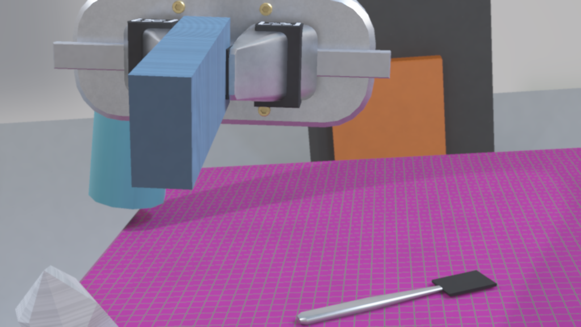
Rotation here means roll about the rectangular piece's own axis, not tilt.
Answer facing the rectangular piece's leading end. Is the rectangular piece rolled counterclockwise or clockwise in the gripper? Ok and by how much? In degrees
Clockwise, 1 degree
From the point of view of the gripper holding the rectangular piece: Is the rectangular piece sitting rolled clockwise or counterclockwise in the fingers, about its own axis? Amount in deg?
Counterclockwise, 1 degree
